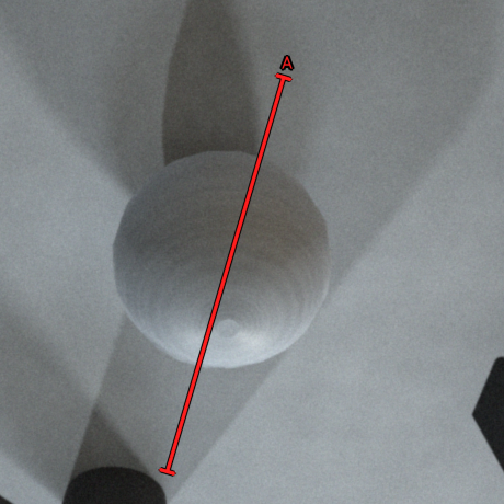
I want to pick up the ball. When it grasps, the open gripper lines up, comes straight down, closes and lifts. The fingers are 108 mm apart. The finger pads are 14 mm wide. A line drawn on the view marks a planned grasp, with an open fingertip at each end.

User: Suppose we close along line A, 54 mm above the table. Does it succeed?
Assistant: No.
